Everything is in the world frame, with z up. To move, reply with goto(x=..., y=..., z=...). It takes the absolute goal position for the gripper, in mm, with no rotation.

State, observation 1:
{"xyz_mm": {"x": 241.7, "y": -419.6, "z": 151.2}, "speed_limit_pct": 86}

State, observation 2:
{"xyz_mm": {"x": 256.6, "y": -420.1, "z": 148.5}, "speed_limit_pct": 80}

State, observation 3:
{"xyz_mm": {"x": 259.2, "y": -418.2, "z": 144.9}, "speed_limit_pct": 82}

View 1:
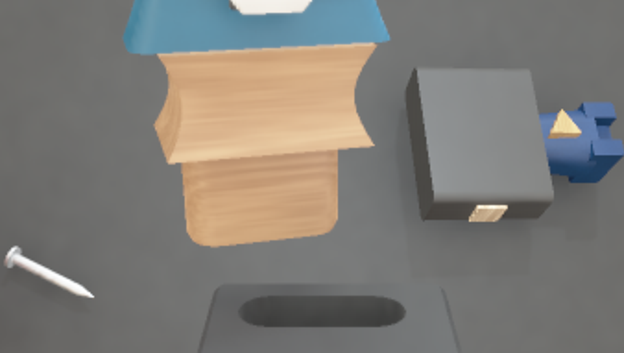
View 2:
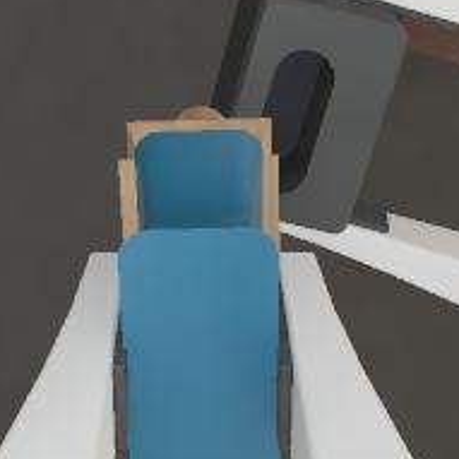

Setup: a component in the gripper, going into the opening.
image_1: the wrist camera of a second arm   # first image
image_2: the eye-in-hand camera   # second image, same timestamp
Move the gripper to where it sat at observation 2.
goto(x=256.6, y=-420.1, z=148.5)
